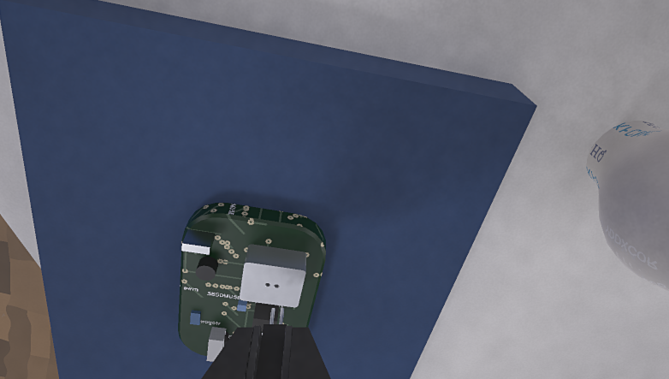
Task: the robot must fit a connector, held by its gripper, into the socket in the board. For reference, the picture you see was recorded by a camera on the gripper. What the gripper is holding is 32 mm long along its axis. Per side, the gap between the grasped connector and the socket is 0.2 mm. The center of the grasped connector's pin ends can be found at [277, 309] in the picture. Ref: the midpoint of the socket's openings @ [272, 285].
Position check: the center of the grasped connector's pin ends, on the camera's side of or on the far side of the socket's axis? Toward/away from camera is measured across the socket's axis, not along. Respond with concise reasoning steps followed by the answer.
Tip at [277, 309], socket at [272, 285]
Gap along the axis ≈ 6.3 mm
Pushed straight in, it lands at [279, 292]
Its miss has a component of 6.0 px away from the camera
Scale that way ≈ 2.53 px/mm
Offset = 6.0 / 2.53 = 2.4 mm
Answer: Far side
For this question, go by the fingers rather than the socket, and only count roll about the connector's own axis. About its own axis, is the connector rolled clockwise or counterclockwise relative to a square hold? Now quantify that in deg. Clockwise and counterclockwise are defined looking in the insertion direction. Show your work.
Across its tip, its midline runs from [271, 309] to [284, 309]
Square in the fingers, that would run from [271, 309] to [284, 309]
So it's rolled about 0°
Answer: 0 degrees
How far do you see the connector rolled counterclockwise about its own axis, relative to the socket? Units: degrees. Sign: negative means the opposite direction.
11
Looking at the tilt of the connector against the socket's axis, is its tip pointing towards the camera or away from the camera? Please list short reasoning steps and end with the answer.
If it were straight, the connector would be seen about 47° from end-on
It's seen about 44° from end-on
Its rear end leans 47 - 44 = 3° towards the camera, so its tip points away from the camera
Answer: Away
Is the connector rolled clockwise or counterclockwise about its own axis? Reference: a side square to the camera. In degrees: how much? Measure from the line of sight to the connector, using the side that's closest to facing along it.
7 degrees counterclockwise
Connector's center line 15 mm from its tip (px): [272, 352]
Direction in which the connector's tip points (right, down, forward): [-0.02, -0.46, 0.89]
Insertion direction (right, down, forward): [-0.01, -0.51, 0.86]
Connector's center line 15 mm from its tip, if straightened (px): [272, 354]
